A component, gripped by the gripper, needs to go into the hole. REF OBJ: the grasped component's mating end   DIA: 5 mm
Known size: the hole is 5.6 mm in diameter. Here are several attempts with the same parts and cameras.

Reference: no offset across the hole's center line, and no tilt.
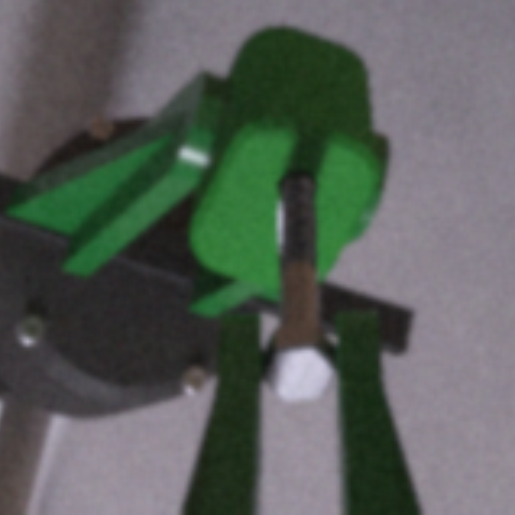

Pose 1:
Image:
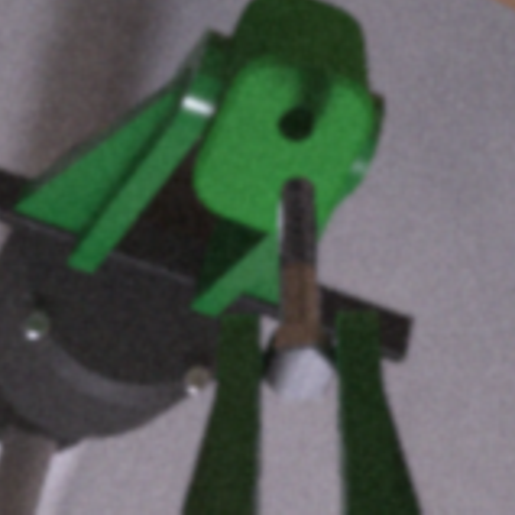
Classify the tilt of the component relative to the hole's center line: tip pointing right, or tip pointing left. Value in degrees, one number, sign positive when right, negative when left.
0
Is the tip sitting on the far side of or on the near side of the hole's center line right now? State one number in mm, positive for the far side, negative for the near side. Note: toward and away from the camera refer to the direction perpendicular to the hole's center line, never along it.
3.2
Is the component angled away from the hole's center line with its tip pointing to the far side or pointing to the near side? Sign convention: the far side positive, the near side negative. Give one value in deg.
-5
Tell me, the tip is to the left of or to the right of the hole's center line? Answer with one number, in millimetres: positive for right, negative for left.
0.2

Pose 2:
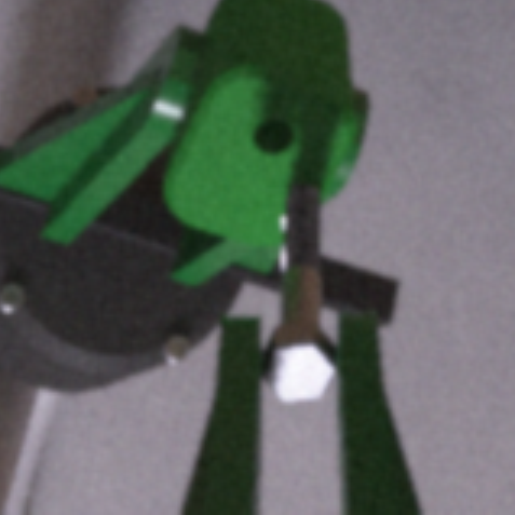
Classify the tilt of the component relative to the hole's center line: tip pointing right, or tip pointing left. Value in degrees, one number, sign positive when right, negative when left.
1
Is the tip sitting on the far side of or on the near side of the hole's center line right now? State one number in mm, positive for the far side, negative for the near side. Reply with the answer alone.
9.4
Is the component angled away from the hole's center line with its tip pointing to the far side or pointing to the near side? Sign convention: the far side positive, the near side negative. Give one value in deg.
3
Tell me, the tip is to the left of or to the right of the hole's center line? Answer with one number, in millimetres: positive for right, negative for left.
4.0

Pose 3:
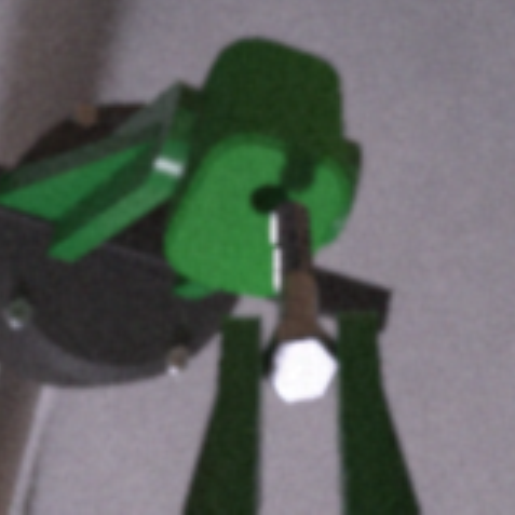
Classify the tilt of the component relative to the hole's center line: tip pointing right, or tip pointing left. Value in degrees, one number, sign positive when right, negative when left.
-2
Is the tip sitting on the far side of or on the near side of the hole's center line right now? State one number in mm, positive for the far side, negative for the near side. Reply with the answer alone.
-1.0
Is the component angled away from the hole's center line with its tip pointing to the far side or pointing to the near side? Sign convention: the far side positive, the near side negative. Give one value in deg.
11
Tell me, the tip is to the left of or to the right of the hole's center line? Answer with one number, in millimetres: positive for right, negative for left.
3.1

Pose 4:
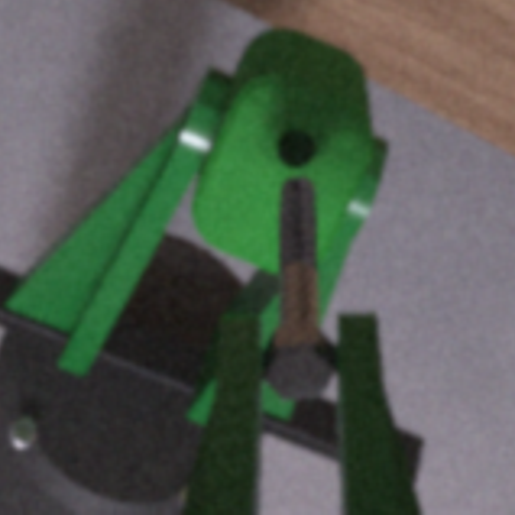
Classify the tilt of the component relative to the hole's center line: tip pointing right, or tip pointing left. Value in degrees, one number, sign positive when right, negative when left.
-1
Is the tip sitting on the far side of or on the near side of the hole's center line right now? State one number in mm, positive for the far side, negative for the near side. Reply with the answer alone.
2.9
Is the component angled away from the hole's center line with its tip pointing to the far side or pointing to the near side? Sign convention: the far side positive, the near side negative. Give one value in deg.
-15
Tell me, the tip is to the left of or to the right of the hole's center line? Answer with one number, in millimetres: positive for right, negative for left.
0.4

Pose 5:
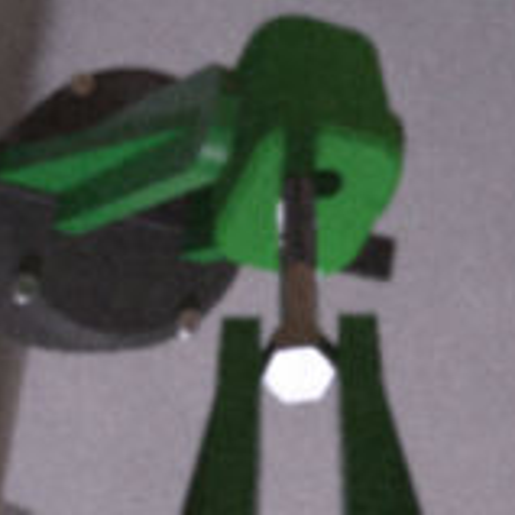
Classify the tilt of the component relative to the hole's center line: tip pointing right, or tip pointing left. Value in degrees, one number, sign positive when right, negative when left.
4
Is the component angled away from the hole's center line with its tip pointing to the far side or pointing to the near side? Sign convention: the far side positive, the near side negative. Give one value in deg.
7
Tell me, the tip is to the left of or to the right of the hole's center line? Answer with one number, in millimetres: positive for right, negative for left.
-3.6

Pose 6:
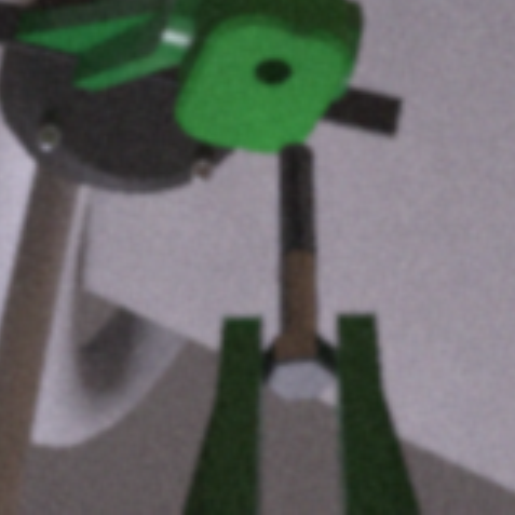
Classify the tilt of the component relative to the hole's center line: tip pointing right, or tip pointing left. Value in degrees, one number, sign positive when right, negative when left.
0
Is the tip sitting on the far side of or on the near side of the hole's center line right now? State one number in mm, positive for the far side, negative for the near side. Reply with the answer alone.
-1.3
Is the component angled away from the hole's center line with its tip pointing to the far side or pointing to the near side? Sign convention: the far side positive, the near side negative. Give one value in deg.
0
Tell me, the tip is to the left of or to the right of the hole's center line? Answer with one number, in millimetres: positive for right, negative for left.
3.0

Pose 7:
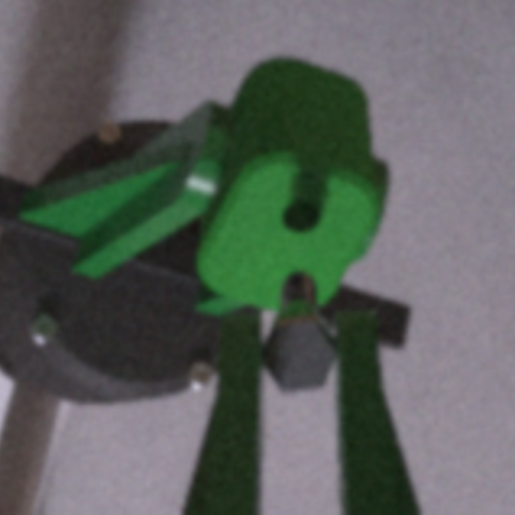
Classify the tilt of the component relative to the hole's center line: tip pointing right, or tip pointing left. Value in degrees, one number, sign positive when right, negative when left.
0
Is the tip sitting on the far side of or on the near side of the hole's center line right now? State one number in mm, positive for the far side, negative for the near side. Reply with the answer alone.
3.7
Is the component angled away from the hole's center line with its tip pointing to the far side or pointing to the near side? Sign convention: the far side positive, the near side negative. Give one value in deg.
32
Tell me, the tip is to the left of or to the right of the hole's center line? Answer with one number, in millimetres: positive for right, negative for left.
-0.3
